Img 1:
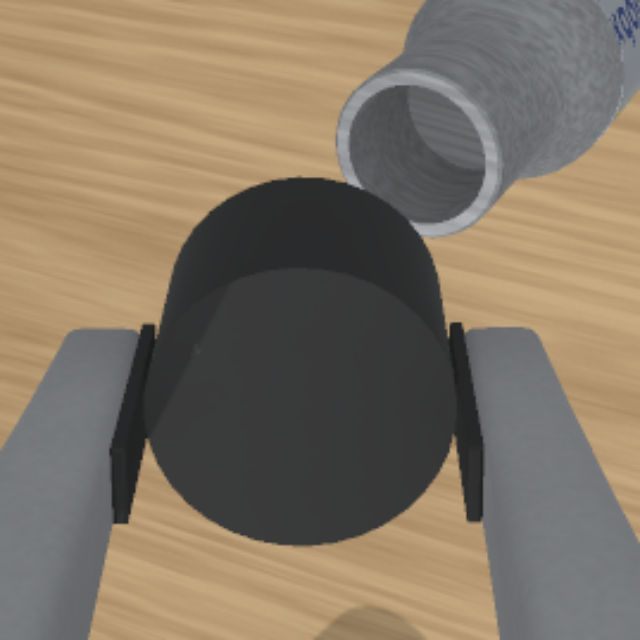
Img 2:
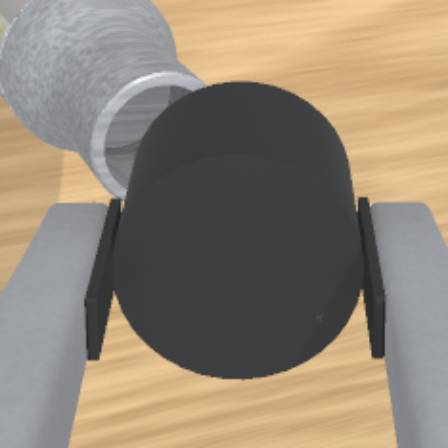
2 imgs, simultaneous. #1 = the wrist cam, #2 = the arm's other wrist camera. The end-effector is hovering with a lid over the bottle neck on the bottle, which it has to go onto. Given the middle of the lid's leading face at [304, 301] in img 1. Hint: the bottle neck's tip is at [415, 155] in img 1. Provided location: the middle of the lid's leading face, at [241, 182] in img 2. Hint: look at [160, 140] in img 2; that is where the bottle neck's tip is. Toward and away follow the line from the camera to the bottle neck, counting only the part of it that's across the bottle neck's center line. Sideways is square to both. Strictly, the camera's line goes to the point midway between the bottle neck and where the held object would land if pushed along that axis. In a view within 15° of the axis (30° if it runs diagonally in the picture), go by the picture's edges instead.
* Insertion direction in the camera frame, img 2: [-0.43, -0.23, 0.87]
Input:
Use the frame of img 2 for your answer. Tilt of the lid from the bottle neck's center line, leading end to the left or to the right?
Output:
Right
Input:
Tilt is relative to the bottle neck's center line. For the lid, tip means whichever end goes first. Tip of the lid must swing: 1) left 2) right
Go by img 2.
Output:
1
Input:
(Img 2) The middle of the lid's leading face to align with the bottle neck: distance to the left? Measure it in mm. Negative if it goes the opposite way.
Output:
4
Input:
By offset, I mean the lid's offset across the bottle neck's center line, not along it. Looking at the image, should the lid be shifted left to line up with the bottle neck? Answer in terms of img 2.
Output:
Yes
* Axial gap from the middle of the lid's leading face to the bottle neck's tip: 25 mm
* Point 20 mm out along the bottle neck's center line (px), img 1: [332, 229]
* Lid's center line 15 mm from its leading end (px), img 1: [301, 389]
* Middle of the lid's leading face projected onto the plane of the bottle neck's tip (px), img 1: [410, 200]
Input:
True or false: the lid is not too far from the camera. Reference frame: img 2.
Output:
True
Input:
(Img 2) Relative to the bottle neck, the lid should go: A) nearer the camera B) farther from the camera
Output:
B
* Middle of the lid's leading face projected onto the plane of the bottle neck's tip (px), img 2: [162, 103]
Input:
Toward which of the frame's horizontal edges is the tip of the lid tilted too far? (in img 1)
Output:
Toward the top edge
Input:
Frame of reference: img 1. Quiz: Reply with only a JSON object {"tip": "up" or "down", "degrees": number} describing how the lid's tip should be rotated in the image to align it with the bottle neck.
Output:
{"tip": "down", "degrees": 18}
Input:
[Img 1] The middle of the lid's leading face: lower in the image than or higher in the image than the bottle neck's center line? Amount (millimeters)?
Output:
Lower, 3 mm
